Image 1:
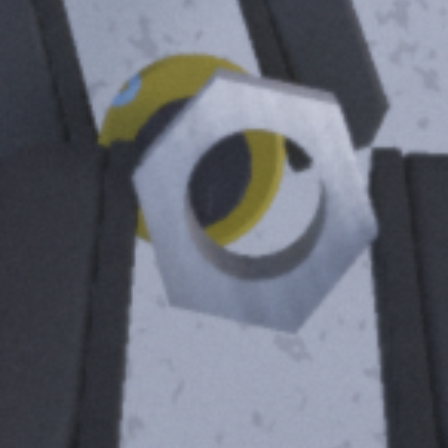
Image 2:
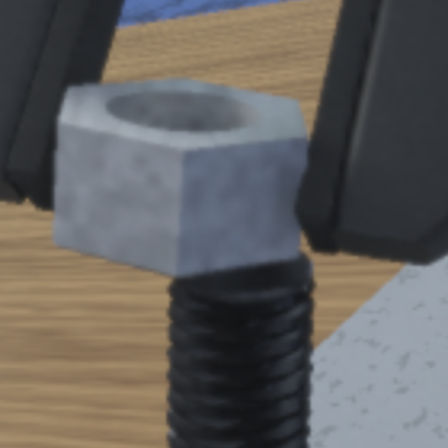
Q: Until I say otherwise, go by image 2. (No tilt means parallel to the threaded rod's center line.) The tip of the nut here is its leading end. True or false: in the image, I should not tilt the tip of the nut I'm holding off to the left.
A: True

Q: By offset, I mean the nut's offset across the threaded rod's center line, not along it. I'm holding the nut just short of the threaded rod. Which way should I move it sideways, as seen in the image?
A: Right.

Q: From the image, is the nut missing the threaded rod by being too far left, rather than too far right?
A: Yes

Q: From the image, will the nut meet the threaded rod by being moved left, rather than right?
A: No

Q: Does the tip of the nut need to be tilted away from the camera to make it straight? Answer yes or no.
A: yes

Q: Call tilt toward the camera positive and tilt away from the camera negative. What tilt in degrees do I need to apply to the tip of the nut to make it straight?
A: -5°

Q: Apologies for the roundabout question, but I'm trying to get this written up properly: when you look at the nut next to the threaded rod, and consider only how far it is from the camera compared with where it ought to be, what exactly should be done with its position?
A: Move it closer to the camera
